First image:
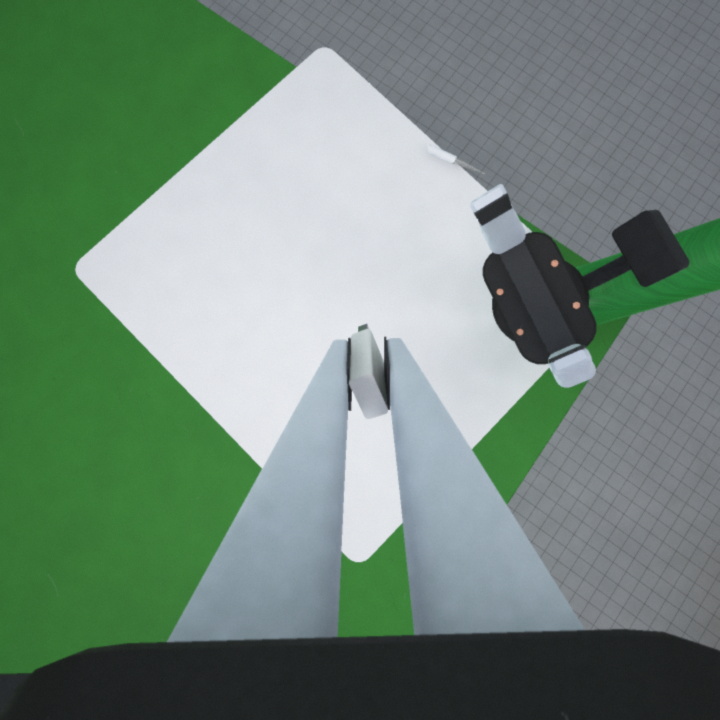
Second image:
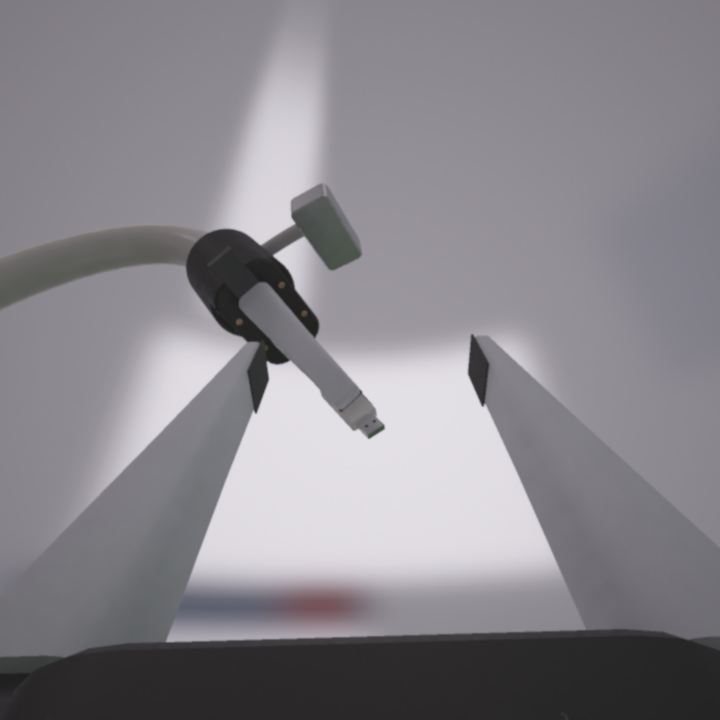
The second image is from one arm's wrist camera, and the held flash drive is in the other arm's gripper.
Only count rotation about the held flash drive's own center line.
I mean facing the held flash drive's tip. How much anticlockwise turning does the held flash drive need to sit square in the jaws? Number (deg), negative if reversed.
+19
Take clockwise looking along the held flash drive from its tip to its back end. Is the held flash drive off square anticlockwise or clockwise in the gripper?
Clockwise
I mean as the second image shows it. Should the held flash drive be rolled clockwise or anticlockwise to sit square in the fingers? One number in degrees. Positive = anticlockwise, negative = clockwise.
+19
